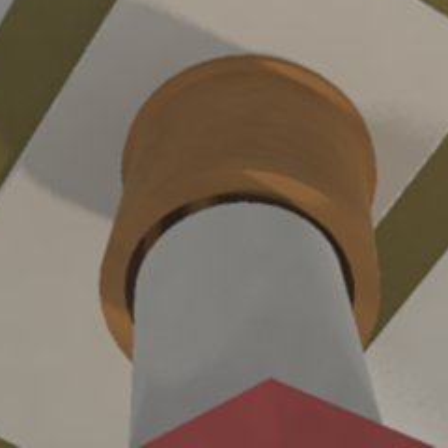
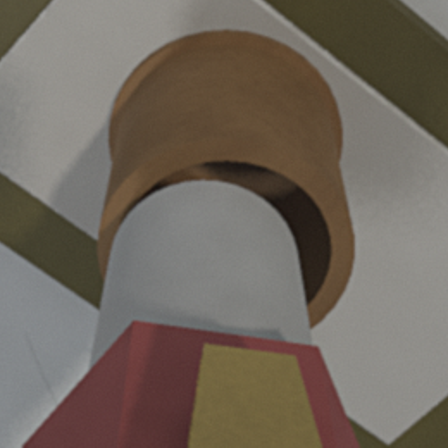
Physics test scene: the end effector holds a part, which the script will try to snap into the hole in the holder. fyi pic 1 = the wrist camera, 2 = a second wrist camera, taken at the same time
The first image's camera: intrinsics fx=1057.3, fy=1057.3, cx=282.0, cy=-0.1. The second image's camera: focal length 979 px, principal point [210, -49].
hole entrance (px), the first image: [239, 294]
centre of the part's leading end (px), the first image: [239, 293]
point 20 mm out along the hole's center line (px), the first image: [232, 388]
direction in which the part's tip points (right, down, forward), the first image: [-0.11, -0.34, 0.94]
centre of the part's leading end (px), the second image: [204, 267]
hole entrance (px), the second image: [226, 252]
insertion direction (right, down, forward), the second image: [0.01, -0.33, 0.94]
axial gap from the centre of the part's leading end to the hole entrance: 4.8 mm
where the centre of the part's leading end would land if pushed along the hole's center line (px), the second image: [204, 248]
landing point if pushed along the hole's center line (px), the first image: [241, 273]

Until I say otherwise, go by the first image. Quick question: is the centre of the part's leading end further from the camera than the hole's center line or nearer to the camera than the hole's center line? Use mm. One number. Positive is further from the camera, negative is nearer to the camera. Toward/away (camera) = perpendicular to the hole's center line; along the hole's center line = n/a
-3.5
